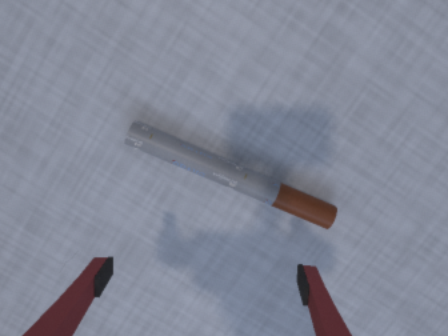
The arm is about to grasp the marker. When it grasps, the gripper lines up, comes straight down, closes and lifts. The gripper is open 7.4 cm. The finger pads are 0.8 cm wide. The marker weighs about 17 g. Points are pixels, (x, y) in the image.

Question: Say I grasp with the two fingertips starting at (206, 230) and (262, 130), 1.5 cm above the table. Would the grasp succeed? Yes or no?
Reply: No
